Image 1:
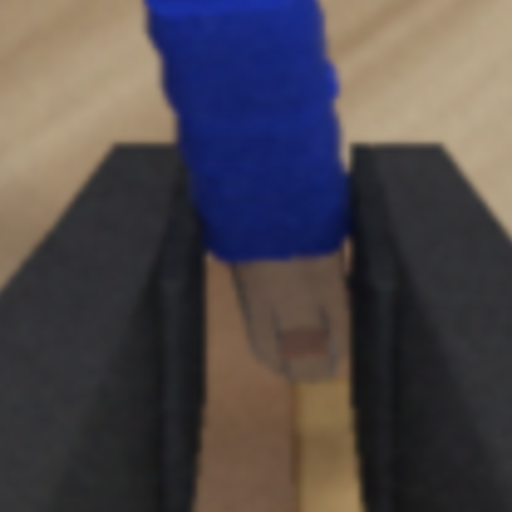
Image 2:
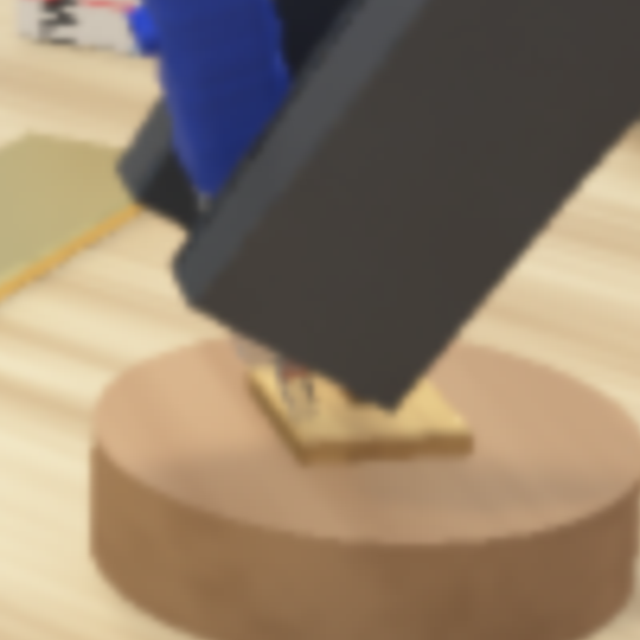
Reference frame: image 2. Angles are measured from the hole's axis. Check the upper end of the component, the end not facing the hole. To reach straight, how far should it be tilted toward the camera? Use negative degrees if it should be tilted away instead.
-17°

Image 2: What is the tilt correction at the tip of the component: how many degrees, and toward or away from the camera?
17° toward the camera

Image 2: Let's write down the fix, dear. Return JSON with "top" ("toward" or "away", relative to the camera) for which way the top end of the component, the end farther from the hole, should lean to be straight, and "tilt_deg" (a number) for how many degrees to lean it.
{"top": "away", "tilt_deg": 17}

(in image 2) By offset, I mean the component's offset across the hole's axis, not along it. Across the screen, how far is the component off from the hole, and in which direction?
4 mm to the left

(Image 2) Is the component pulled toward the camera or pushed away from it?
pulled

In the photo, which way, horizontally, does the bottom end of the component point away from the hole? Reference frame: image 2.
Right

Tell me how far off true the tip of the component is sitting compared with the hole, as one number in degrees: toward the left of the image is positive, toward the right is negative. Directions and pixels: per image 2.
-13°

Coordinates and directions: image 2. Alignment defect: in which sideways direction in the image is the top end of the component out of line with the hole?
Left
